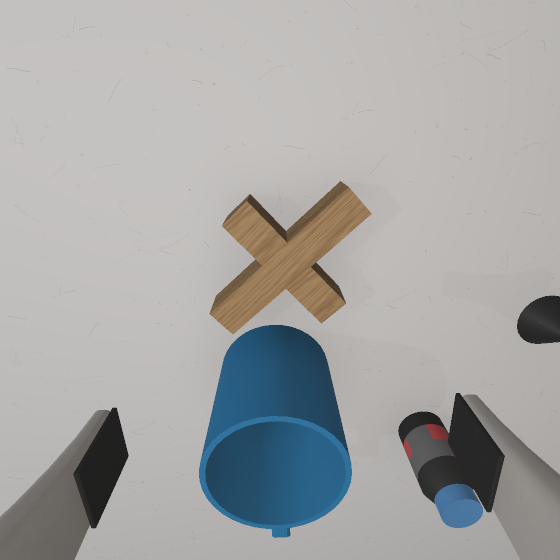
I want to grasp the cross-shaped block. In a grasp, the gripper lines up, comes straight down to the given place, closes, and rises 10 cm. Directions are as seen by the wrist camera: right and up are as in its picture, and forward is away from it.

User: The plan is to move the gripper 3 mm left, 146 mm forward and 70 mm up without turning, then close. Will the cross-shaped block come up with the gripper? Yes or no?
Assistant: No
